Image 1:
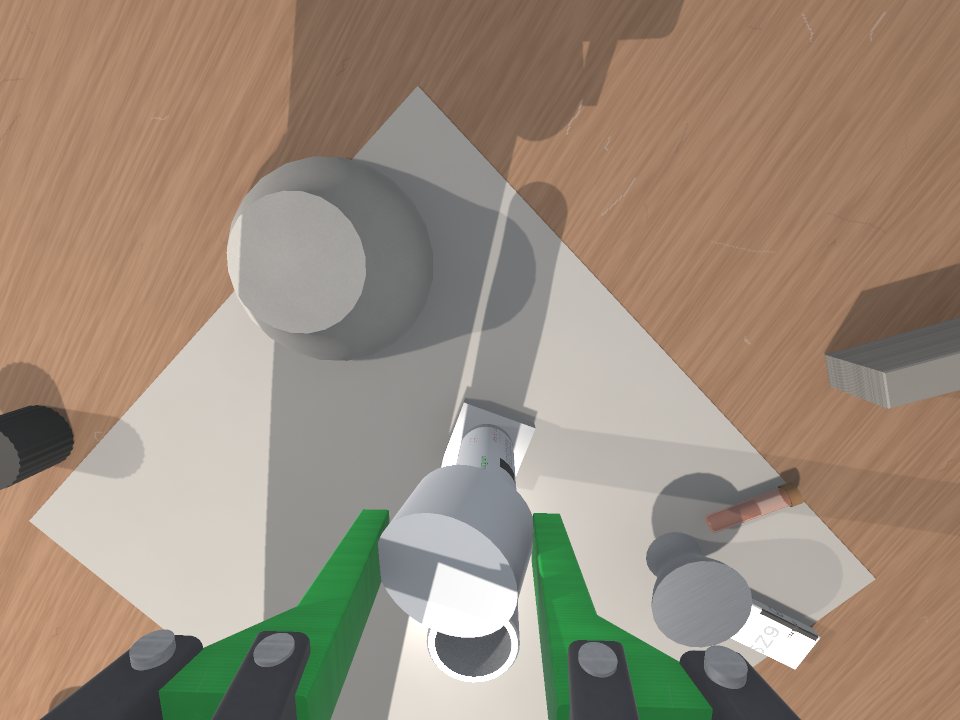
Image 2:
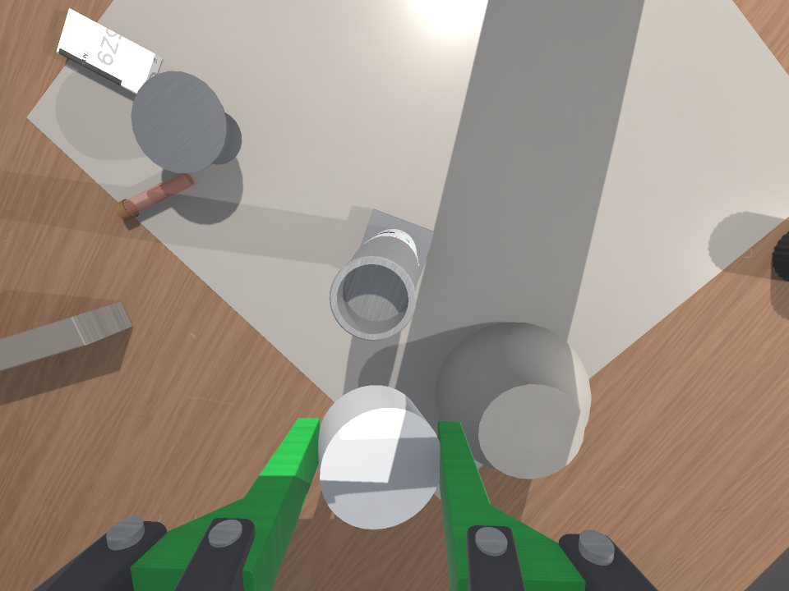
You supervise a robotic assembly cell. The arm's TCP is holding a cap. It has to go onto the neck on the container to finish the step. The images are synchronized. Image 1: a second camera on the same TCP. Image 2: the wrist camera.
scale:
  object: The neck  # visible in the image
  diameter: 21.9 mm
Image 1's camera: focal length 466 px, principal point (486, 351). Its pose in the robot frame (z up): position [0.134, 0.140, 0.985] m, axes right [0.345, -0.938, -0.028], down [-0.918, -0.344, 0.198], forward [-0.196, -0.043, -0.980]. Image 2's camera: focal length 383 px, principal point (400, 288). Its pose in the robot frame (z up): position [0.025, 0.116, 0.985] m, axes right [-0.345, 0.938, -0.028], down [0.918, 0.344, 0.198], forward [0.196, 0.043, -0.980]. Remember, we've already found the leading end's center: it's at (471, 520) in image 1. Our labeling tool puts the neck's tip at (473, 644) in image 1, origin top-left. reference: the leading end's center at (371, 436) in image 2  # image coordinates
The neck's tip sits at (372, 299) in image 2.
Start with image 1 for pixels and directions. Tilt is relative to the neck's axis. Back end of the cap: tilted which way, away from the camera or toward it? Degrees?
Away from the camera, 8.7°

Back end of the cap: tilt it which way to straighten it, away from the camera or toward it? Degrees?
Toward the camera, 8.7°

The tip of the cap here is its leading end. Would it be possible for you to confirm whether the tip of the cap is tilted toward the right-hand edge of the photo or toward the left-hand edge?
It is tilted toward the right-hand edge.

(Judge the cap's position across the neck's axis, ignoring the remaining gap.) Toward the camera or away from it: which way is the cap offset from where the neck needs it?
Toward

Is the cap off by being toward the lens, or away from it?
Toward the lens, 34.7 mm.
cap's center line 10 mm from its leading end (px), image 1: (455, 554)
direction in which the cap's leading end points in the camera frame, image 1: [0.29, -0.31, 0.90]
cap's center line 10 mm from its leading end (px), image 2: (378, 455)
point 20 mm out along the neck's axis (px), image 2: (362, 322)
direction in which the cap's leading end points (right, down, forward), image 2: [-0.24, -0.07, 0.97]
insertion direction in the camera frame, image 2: [0.03, -0.20, 0.98]
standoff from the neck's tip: 0.0049 m
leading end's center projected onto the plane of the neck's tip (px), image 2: (373, 426)
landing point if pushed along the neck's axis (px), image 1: (473, 508)

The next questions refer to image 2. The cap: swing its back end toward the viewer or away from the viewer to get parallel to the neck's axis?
away

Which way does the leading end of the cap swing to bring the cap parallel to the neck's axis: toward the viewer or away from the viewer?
toward

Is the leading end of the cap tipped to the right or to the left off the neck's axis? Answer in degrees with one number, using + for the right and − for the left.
-13.1

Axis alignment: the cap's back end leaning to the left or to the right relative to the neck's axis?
right
